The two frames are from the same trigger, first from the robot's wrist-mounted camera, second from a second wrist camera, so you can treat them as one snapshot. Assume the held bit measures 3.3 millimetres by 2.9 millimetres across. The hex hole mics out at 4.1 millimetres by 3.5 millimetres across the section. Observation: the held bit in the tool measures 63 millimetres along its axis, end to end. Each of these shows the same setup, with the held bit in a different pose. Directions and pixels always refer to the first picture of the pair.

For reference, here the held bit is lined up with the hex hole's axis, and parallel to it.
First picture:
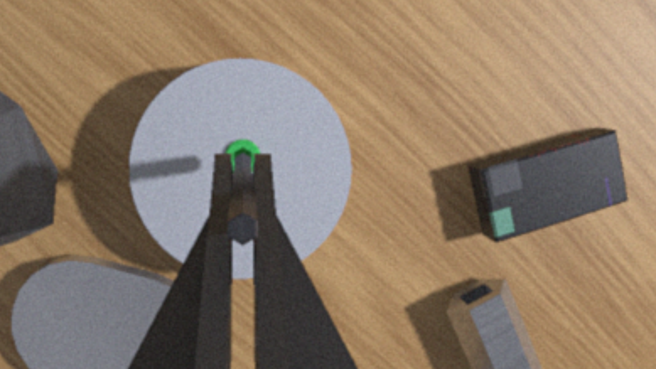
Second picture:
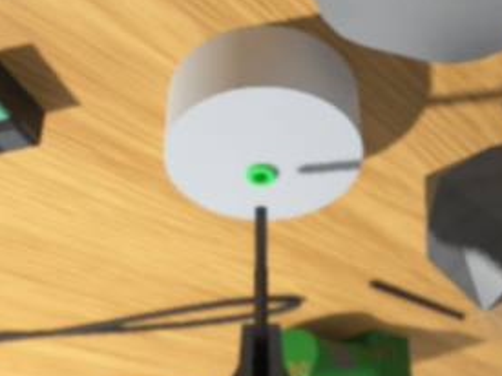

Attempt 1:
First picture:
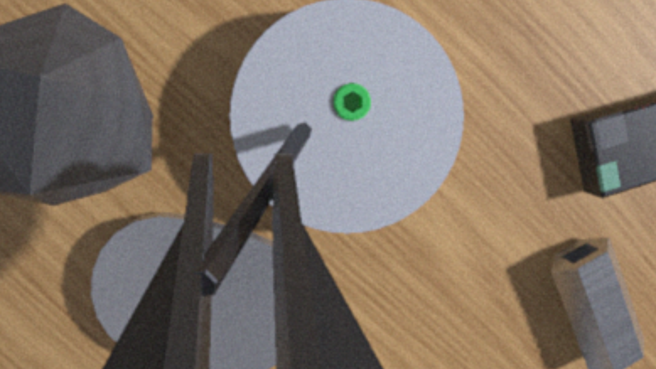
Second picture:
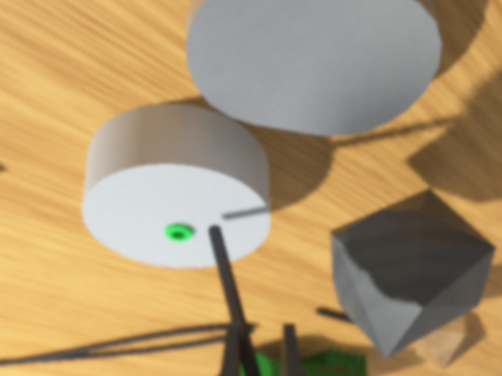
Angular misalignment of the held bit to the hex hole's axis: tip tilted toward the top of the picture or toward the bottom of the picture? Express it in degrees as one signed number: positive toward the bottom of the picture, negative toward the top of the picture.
-11
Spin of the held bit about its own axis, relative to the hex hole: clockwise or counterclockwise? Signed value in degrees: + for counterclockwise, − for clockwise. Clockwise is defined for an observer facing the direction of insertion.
-16
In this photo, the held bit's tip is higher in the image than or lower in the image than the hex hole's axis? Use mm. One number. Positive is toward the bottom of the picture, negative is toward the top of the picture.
5
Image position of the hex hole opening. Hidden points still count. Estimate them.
[352, 102]
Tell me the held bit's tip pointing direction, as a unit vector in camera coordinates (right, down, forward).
[0.24, -0.31, 0.92]

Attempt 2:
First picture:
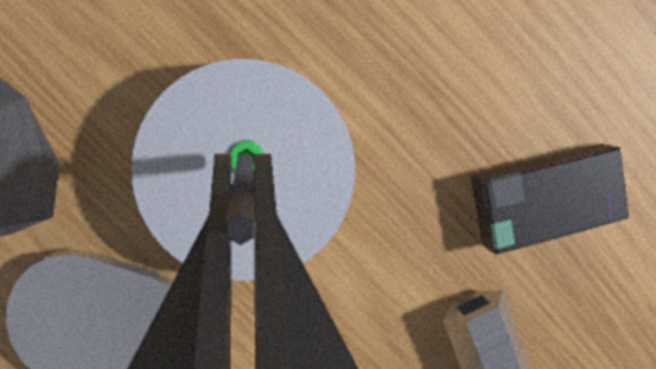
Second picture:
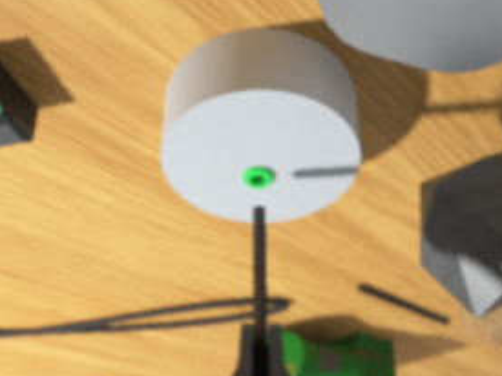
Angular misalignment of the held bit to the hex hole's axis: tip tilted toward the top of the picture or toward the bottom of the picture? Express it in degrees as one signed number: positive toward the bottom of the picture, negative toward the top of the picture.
0
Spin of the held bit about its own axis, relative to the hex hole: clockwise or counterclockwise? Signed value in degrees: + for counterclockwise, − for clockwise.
2
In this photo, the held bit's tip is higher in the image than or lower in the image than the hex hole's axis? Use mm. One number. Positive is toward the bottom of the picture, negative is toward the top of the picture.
0
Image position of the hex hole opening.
[246, 158]
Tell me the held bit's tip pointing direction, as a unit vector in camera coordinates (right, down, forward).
[0.01, -0.12, 0.99]
